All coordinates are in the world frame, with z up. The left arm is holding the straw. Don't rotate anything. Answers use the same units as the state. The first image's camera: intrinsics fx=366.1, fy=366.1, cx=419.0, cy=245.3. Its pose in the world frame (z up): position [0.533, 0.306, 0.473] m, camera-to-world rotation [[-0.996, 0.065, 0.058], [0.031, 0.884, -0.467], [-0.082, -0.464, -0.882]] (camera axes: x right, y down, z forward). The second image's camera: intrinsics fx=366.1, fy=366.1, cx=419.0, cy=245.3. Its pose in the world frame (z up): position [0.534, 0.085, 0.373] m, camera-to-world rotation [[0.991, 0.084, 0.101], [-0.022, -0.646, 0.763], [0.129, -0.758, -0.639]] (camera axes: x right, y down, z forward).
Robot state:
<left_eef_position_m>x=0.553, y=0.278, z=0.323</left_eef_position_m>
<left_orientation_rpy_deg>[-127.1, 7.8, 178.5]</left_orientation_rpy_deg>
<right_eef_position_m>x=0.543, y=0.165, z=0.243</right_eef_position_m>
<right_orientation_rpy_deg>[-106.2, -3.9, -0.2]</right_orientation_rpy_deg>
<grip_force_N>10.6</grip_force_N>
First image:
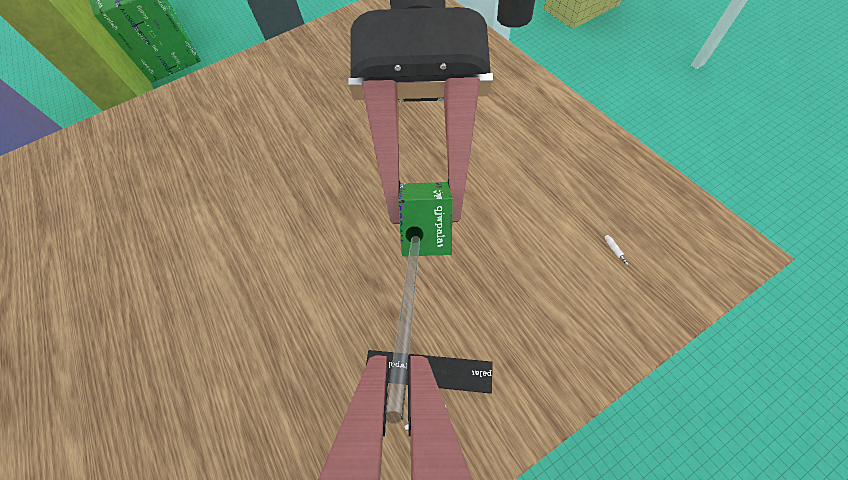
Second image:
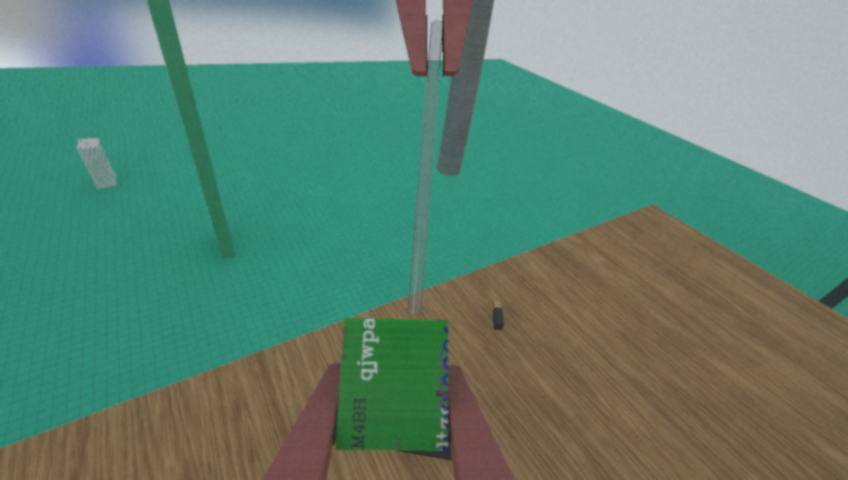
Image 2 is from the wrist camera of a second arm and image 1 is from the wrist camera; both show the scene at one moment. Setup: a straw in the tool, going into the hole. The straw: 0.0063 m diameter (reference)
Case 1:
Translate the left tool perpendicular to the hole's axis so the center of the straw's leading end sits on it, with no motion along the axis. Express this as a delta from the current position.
x=0.001, y=-0.002, z=0.002

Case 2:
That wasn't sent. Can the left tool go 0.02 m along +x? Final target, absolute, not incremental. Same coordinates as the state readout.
x=0.573, y=0.278, z=0.323
